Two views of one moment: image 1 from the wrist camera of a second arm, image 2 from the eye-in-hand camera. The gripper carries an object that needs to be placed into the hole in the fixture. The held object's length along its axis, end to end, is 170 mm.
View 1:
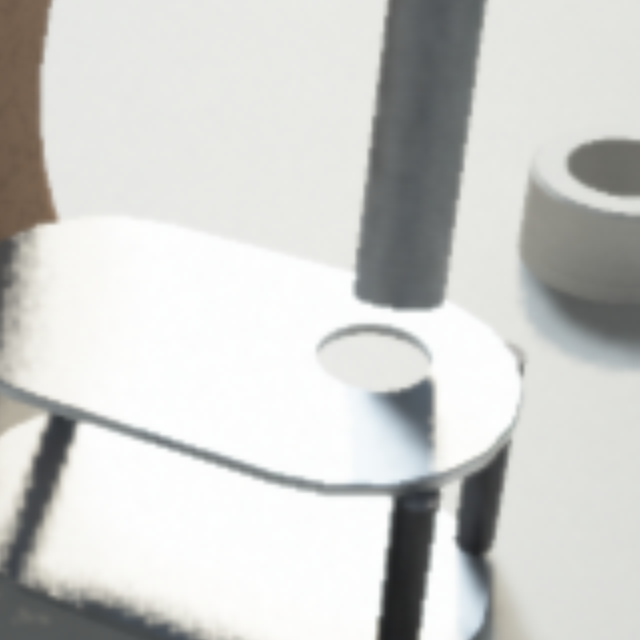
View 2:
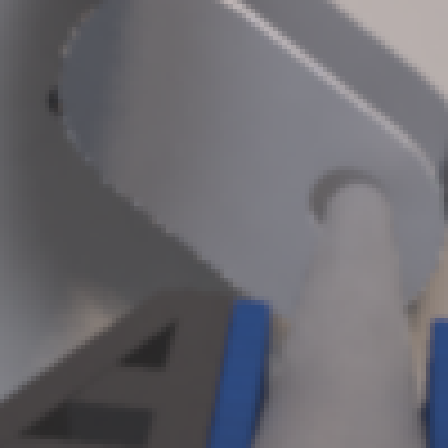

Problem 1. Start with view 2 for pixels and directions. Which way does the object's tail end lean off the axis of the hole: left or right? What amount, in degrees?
Right, 1°
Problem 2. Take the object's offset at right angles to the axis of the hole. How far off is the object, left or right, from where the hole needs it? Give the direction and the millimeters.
1.9 mm right
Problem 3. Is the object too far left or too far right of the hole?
right
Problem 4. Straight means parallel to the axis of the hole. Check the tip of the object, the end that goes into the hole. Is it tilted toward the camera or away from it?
Away from it
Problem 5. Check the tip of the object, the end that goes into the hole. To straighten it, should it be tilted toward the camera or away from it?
Toward the camera
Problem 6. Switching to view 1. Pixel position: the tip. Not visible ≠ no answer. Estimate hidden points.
(397, 299)
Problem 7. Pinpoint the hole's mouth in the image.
(373, 355)
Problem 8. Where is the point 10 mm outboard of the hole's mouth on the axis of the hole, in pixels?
(381, 279)
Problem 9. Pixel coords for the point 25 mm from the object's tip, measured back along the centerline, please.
(428, 66)
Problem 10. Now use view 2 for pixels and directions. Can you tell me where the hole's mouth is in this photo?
(349, 206)
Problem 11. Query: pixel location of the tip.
(358, 216)
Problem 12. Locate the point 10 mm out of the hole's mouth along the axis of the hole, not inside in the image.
(338, 233)
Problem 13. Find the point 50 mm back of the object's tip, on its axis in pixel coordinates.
(355, 259)
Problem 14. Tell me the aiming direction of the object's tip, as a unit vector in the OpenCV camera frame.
[0.08, 0.05, 1.00]
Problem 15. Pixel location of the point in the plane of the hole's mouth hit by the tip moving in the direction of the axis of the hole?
(365, 200)
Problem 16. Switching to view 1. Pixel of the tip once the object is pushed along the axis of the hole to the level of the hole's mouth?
(392, 346)
